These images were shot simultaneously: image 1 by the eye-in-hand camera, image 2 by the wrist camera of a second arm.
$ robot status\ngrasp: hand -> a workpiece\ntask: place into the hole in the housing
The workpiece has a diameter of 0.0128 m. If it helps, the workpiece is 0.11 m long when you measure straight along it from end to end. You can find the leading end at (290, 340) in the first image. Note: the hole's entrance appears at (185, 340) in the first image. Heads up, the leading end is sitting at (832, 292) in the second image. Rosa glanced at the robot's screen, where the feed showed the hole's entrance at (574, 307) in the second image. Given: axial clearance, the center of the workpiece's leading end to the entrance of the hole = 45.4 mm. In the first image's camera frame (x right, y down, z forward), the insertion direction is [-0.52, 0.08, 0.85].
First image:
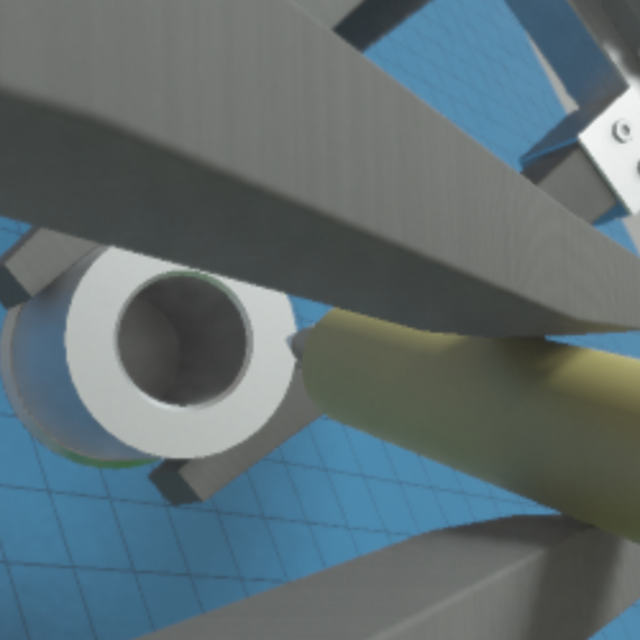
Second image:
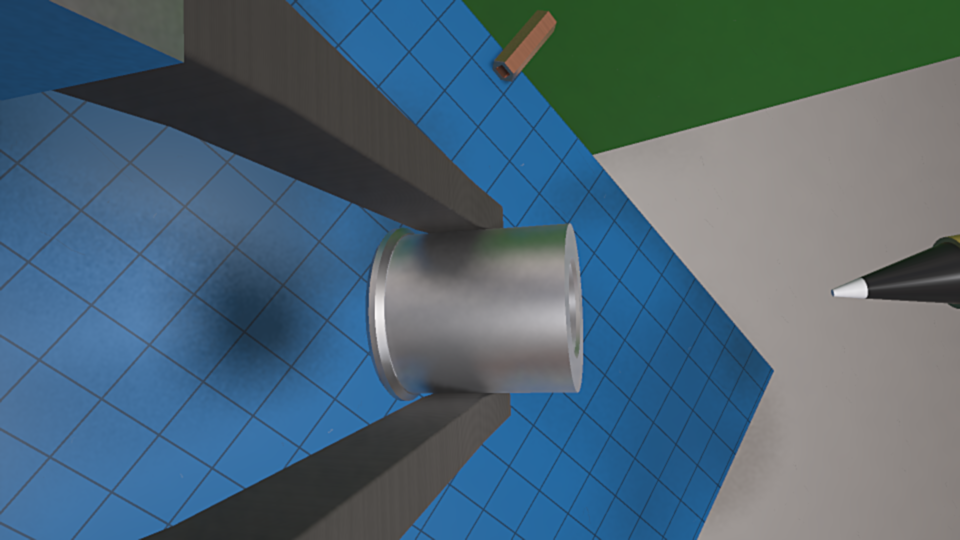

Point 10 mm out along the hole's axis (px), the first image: (208, 335)
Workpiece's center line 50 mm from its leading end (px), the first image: (501, 406)
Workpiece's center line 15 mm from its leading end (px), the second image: (921, 278)
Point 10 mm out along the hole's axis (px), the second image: (628, 305)
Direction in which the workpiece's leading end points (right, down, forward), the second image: [-0.98, 0.18, 0.12]
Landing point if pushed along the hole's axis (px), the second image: (576, 303)
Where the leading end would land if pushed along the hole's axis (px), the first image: (168, 362)
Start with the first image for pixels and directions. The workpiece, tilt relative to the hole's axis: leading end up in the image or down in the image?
Up
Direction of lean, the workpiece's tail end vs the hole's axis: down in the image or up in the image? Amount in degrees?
Down, 10 degrees
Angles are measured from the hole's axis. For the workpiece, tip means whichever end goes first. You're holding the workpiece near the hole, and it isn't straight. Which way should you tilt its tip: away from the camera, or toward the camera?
toward
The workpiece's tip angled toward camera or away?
away
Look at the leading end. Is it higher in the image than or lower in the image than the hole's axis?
Lower
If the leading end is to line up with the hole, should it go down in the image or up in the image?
Up
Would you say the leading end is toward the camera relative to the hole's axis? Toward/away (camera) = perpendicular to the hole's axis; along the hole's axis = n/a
Yes
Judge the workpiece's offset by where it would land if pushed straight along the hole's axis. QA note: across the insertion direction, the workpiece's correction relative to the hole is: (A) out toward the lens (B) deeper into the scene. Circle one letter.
B
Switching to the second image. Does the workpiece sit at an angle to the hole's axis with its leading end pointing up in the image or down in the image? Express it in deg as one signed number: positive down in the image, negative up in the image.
8
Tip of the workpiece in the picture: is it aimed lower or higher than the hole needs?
lower
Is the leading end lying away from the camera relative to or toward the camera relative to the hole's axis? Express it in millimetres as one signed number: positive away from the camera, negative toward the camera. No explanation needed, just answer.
3.7
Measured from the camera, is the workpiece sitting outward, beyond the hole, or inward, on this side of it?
Outward
